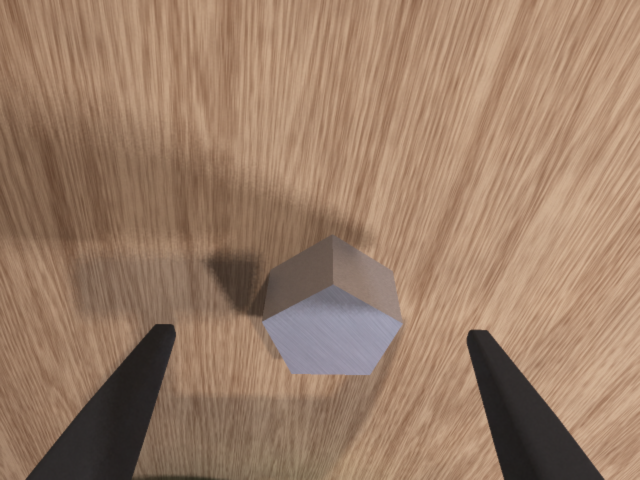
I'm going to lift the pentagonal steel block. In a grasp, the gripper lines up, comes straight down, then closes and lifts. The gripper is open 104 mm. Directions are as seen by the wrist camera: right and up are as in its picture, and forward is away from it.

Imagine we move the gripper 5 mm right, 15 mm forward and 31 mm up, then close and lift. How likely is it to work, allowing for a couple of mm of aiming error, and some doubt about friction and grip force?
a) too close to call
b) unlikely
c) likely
b

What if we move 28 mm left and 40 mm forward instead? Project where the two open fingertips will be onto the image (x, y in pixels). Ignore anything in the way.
(142, 311) and (373, 315)

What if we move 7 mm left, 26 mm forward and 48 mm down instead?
(178, 431) and (428, 436)

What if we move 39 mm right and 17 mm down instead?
(284, 377) and (577, 383)
